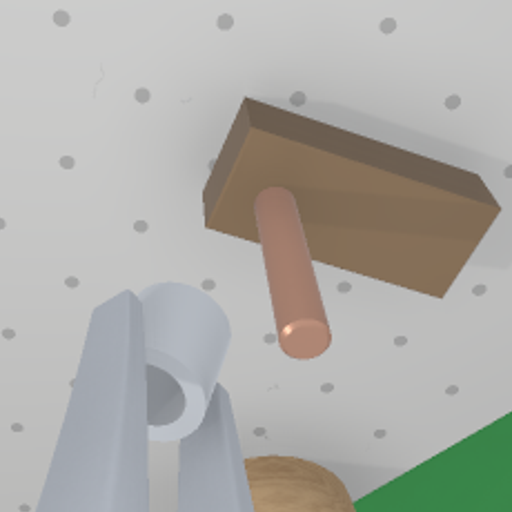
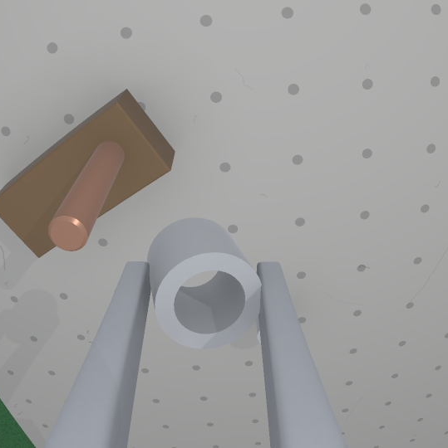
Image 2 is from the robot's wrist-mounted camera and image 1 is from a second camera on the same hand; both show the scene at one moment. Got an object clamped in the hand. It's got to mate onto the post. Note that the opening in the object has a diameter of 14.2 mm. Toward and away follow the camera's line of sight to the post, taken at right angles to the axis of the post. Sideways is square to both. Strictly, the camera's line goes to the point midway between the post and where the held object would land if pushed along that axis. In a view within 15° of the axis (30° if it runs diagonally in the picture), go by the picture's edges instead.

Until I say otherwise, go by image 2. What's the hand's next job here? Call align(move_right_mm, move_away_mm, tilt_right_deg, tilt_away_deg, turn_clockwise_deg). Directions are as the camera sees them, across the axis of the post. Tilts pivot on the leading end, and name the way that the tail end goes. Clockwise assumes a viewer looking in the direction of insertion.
align(-34.0, 23.5, -7, 15, 0)
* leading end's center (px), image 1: [179, 326]
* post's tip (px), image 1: [305, 342]
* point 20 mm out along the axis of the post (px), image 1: [319, 402]
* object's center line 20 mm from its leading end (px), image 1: [149, 391]
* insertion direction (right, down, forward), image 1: [0.00, -0.50, 0.87]
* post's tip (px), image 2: [66, 235]
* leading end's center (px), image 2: [192, 260]
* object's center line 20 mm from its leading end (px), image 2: [209, 300]
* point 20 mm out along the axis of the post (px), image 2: [46, 275]
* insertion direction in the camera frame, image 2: [0.00, -0.52, 0.86]
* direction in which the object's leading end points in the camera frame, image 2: [-0.21, -0.32, 0.92]
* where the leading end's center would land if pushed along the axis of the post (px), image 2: [196, 207]
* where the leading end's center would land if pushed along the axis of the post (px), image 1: [177, 253]

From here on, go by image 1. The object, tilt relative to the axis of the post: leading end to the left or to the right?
right

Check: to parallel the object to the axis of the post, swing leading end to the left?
yes
